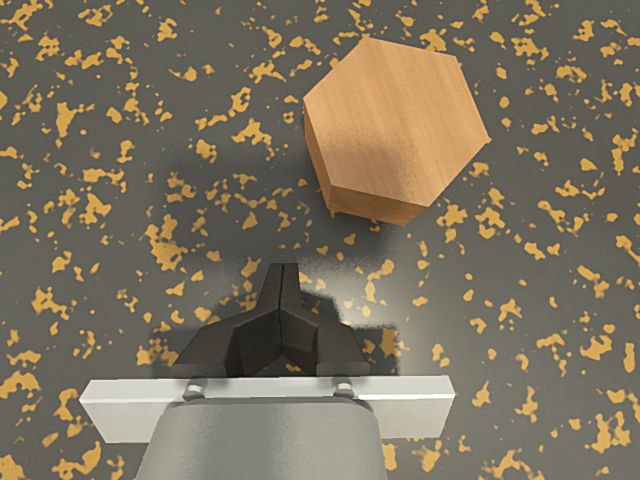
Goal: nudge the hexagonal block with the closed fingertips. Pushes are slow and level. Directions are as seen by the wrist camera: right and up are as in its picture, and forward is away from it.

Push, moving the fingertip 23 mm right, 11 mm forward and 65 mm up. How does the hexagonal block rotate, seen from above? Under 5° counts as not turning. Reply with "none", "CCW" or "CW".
CW
